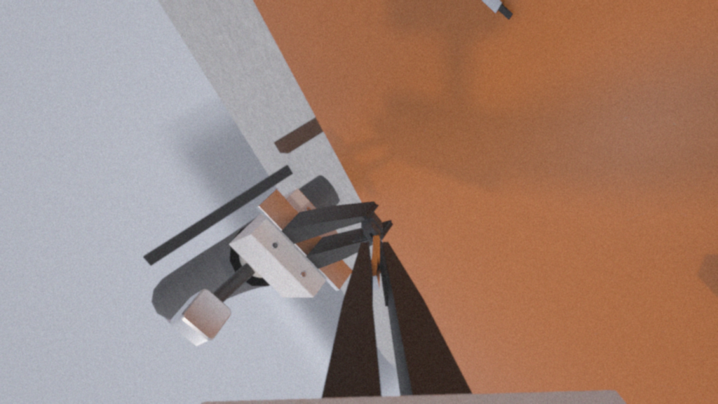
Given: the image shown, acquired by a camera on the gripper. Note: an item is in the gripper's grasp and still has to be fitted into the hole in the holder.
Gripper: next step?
Swing the item's tail end 3 degrees right, pivoting on its tip. Roll it 26 degrees counterclockwise, as seen from its tail end. Shift the item 3.2 mm left and 3.6 mm farther from the camera. Then slide it straight in.

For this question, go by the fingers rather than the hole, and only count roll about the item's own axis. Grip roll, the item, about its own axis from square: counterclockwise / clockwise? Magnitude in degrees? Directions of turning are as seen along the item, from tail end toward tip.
Unclear from this view: probably between 19 degrees clockwise and 21 degrees counterclockwise. I'd look again from closer, or from another side.

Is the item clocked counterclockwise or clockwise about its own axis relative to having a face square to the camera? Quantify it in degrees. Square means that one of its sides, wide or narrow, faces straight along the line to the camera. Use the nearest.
Hard to tell from this view: probably between 6 degrees clockwise and 34 degrees counterclockwise. I'd look again from closer, or from another side.

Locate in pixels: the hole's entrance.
[372, 236]

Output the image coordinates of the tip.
[377, 234]

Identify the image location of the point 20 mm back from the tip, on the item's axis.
[376, 251]

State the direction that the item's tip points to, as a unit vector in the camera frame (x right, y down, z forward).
[0.08, -0.35, 0.93]

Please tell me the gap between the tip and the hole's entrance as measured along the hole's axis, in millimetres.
5.6

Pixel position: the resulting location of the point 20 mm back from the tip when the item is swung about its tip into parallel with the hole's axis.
[379, 251]

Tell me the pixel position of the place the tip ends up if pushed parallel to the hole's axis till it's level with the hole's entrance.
[377, 230]
